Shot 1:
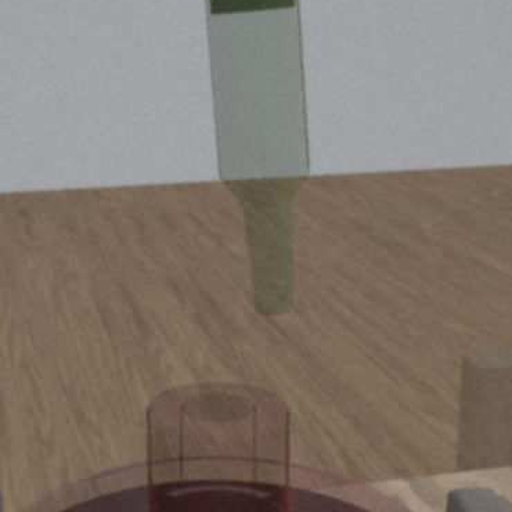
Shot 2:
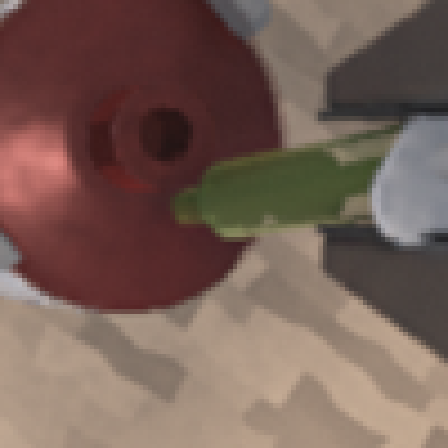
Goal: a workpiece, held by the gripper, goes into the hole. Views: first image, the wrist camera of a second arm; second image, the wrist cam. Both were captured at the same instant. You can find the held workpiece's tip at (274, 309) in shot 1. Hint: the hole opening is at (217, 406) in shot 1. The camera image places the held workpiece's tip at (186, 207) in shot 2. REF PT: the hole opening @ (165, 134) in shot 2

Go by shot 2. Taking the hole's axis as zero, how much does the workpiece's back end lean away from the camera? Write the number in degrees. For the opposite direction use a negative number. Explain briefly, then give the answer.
If it were straight, the workpiece would be seen about 19° from end-on
It's seen about 23° from end-on
Its back end leans 23 - 19 = 4° further from the camera, so its leading end points nearer to the camera
Answer: +4
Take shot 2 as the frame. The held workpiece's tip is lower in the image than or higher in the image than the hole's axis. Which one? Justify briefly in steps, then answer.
Leading end at (186, 207), hole at (165, 134)
Gap along the axis ≈ 7.7 mm
Pushed straight in, it lands at (167, 207)
Its miss has a component of 73.1 px toward the bottom of the picture
Scale that way ≈ 7.71 px/mm
Offset = 73.1 / 7.71 = 9.5 mm
Answer: lower
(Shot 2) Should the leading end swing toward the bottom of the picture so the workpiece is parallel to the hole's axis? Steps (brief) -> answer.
Leading end at (186, 207)
50 mm back along its center line: (375, 175)
If it were straight, that would be at (349, 200)
The difference has a component of 22.8 px toward the top of the picture
At about 9.86 px/mm, that's 22.8 / 9.86 = 2.3 mm
Its back end leans asin(2.3 / 50) = 3° that way, so its leading end points toward the bottom of the picture
Answer: no
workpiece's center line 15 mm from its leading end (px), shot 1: (264, 167)
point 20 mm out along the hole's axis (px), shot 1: (217, 207)
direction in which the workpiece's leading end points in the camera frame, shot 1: [0.09, 0.97, 0.21]
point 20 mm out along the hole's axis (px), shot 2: (218, 126)
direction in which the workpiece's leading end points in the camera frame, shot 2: [-0.41, 0.12, 0.90]
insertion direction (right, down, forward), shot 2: [-0.36, 0.07, 0.93]
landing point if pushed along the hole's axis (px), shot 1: (273, 379)
